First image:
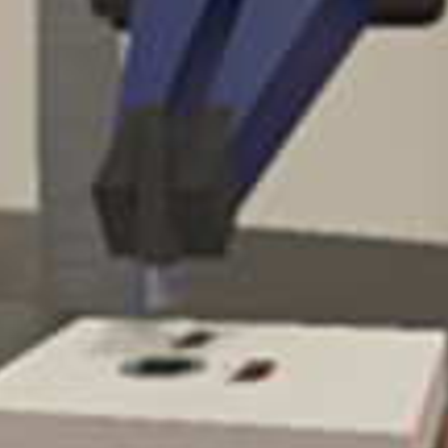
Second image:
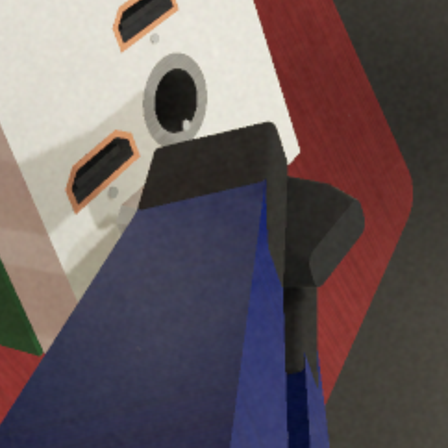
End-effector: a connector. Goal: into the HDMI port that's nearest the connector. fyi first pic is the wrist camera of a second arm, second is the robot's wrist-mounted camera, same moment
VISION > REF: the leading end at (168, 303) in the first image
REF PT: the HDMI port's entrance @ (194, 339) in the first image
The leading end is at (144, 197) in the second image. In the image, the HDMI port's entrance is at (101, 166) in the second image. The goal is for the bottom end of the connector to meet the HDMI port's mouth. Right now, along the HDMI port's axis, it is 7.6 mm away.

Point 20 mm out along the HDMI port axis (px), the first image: (191, 246)
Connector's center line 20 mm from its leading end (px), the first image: (163, 209)
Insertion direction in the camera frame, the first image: [0.02, 0.95, 0.32]
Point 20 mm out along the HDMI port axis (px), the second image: (190, 176)
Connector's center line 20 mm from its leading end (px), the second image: (235, 218)
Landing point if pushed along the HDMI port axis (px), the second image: (111, 193)
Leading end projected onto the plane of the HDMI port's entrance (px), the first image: (170, 338)
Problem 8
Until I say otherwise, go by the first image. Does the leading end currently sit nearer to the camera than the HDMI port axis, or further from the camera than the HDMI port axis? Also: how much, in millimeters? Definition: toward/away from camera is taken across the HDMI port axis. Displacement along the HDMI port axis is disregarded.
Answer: Further, 2 mm
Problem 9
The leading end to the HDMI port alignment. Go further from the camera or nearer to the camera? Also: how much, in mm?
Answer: Nearer, 2 mm
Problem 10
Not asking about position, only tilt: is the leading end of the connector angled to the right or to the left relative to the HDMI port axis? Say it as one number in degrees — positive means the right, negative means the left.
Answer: 1.0
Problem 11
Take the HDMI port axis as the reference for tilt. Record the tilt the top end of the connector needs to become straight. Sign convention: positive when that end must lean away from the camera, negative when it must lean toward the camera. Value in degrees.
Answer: -3.6°
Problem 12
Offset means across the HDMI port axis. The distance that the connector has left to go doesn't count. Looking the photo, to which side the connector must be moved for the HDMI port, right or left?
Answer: Right
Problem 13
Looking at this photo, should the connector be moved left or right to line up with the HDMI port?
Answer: It should be moved right.
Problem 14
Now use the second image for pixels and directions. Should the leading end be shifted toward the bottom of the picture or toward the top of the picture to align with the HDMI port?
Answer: Up
